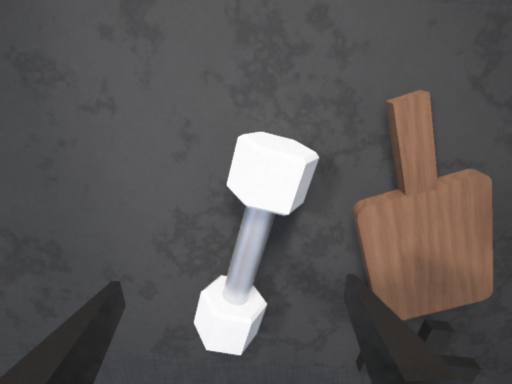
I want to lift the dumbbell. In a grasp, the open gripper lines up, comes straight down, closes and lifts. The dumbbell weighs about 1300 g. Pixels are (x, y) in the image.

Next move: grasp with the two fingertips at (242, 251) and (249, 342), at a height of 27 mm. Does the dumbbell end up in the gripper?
No
